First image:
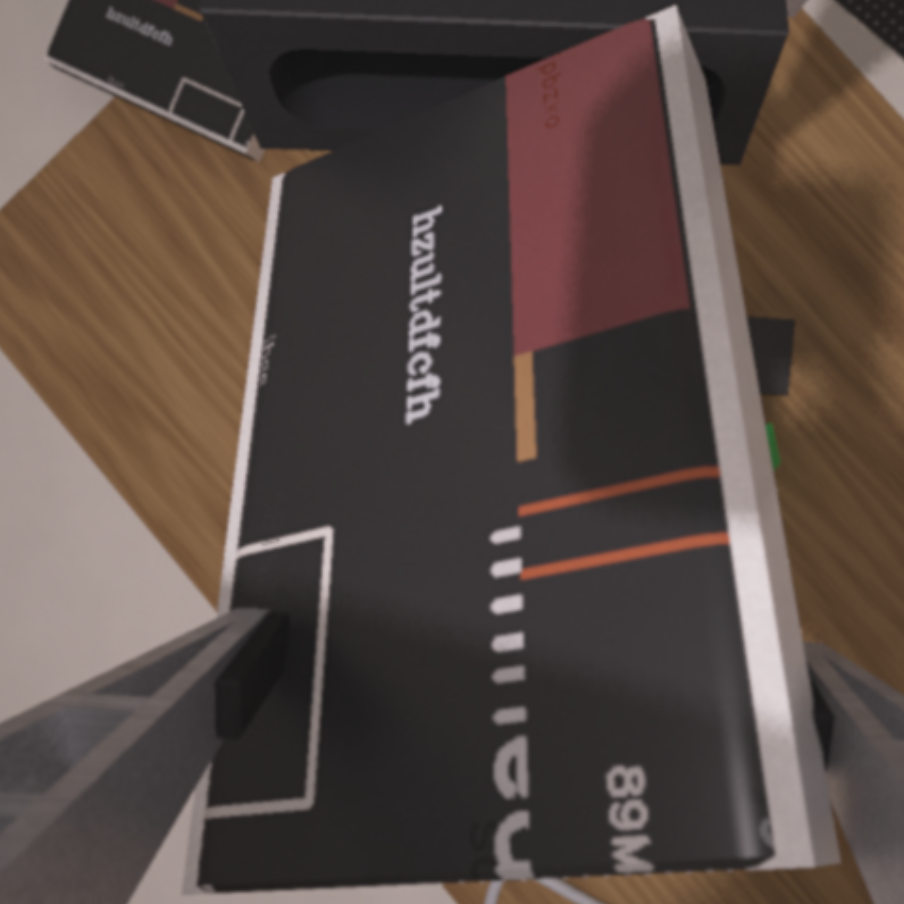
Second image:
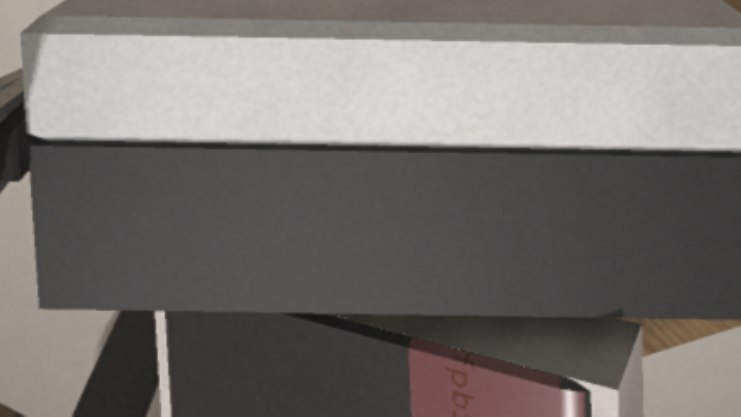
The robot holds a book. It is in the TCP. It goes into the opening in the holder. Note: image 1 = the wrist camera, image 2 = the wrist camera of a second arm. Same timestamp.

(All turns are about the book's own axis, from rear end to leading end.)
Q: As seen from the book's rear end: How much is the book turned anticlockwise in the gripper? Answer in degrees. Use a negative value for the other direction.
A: 27.6

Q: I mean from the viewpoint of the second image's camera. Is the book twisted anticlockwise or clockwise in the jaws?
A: Clockwise
